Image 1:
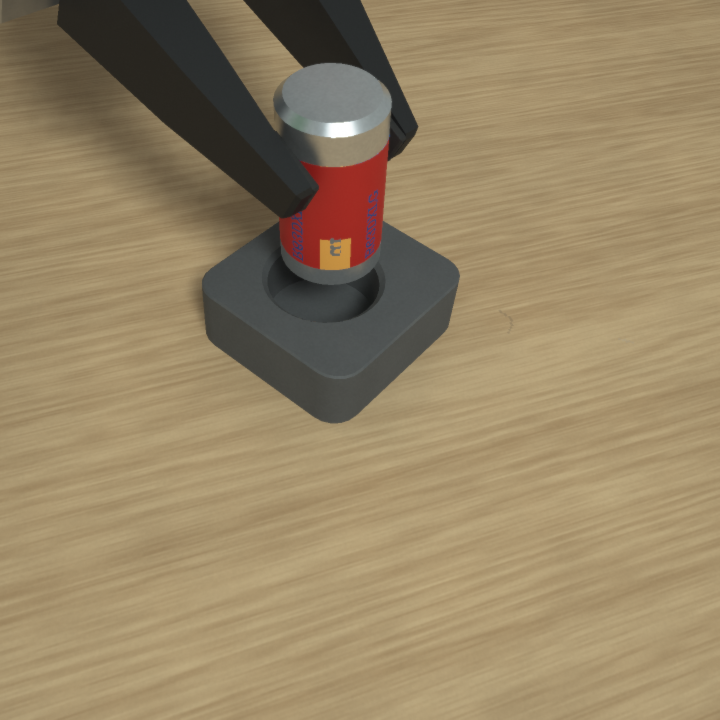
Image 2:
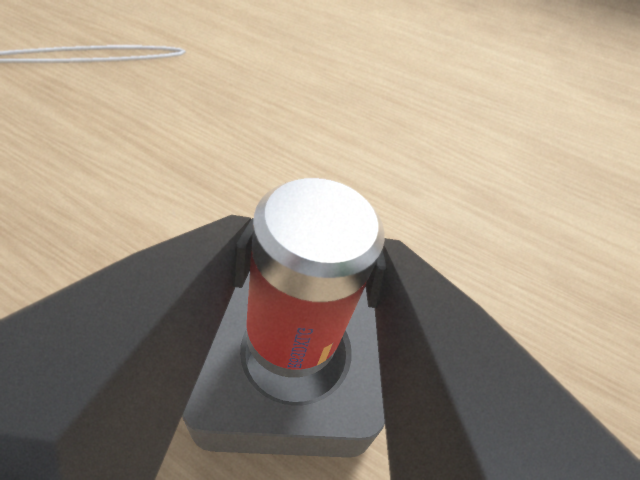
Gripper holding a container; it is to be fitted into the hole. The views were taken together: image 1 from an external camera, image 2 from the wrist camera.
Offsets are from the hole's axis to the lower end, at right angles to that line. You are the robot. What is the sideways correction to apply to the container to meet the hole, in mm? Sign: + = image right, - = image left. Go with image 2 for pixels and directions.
+1.9 mm
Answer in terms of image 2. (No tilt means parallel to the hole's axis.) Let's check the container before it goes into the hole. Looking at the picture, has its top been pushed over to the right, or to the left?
Right
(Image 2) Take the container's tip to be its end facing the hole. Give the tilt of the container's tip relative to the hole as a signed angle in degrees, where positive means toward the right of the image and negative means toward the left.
-3°
